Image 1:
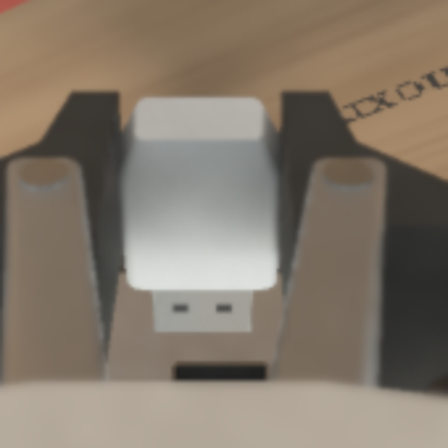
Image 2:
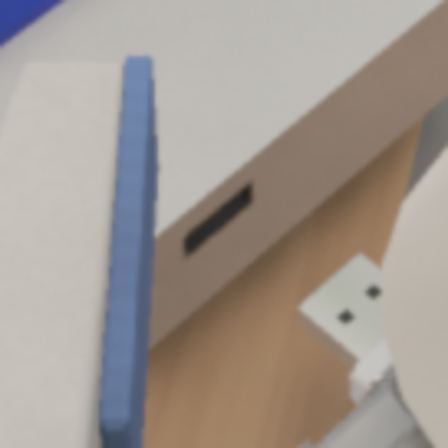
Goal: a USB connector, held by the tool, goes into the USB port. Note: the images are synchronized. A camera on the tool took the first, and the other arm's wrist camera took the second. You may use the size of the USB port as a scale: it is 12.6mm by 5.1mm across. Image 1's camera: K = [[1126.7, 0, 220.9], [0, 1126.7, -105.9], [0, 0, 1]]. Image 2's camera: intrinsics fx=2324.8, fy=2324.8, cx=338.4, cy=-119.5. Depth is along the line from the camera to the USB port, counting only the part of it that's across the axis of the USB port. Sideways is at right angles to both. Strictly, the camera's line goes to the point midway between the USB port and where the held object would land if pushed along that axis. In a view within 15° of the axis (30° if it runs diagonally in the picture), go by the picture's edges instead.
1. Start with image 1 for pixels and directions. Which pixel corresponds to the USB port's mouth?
(220, 382)
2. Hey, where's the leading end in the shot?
(203, 316)
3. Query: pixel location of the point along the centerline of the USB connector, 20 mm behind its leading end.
(201, 223)
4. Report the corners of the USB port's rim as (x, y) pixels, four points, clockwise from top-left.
(175, 364), (266, 364), (267, 401), (174, 401)
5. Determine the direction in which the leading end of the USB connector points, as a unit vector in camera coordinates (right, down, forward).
[0.00, 0.77, 0.64]
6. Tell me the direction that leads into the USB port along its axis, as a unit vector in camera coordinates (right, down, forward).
[0.00, 0.77, 0.64]
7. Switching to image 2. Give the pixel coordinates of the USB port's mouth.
(218, 219)
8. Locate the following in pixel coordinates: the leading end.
(328, 287)
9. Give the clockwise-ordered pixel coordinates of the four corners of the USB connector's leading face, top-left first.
(296, 306), (360, 251), (359, 269), (296, 325)
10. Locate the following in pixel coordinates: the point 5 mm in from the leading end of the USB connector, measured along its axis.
(355, 310)
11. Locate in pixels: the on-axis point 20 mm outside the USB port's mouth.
(323, 307)
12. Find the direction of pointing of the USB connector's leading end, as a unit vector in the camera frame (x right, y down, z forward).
[-0.72, -0.52, 0.46]
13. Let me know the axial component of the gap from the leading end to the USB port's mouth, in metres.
0.0188
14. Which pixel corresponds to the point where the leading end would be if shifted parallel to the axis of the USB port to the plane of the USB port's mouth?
(229, 205)
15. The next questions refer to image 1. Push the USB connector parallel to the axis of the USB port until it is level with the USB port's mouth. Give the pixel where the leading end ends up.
(204, 390)
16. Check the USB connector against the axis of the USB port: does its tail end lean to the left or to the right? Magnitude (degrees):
0°
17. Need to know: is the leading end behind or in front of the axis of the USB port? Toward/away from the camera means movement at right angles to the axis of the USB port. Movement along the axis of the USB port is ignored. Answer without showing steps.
in front
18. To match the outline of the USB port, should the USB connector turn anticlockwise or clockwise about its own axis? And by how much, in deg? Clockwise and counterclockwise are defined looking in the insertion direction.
0°
